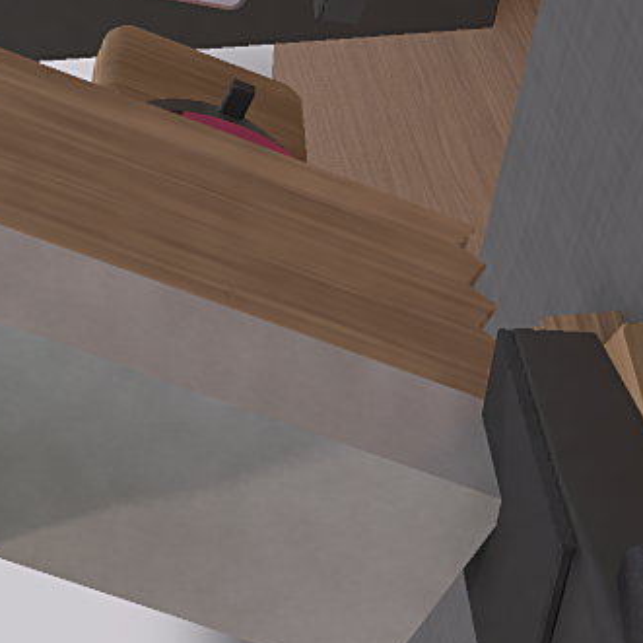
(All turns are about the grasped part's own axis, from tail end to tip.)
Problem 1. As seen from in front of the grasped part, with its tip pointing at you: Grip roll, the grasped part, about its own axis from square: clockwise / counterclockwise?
Counterclockwise

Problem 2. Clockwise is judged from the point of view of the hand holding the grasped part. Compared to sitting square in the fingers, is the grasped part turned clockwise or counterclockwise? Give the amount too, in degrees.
20.1° clockwise

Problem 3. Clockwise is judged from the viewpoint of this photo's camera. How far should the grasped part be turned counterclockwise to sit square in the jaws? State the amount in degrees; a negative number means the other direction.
20.1

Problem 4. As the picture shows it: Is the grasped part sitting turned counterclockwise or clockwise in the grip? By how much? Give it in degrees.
20.1° clockwise
